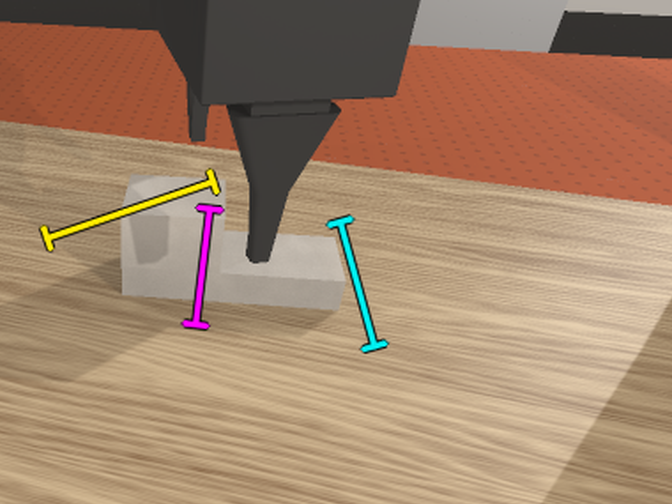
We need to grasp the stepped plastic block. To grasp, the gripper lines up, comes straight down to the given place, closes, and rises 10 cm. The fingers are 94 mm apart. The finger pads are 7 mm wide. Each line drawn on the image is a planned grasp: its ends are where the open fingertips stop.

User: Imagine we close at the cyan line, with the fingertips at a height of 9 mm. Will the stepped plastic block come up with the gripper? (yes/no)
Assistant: no
